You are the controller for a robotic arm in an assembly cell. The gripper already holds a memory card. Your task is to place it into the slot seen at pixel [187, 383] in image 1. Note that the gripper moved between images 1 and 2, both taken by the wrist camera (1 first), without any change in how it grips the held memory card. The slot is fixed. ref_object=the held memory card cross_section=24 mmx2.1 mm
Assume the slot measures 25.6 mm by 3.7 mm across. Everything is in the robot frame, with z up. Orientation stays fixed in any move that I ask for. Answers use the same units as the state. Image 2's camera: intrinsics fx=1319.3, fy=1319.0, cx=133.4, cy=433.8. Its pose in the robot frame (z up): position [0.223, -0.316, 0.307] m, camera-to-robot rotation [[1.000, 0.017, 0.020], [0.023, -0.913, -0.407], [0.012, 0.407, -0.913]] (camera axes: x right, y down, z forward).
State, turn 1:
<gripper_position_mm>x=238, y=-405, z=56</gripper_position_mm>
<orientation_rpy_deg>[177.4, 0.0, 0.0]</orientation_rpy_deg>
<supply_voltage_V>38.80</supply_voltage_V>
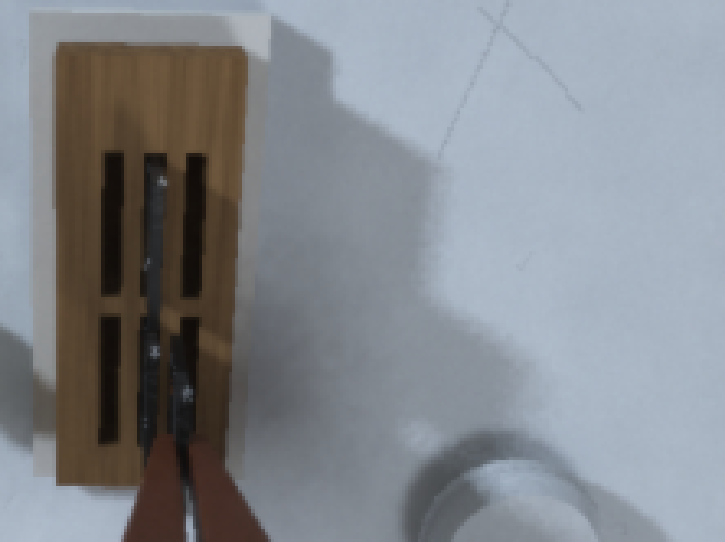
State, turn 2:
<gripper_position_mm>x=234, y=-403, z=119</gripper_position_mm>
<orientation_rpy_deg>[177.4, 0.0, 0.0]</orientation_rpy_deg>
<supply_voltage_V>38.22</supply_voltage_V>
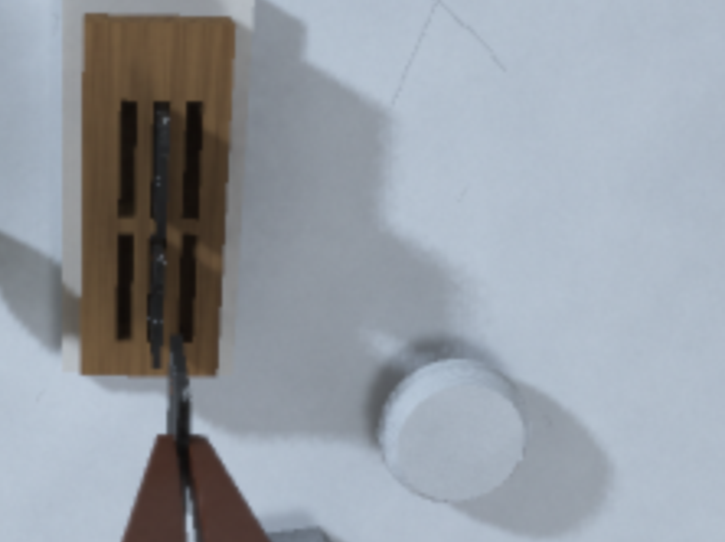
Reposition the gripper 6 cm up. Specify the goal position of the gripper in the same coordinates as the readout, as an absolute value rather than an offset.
x=234, y=-403, z=179
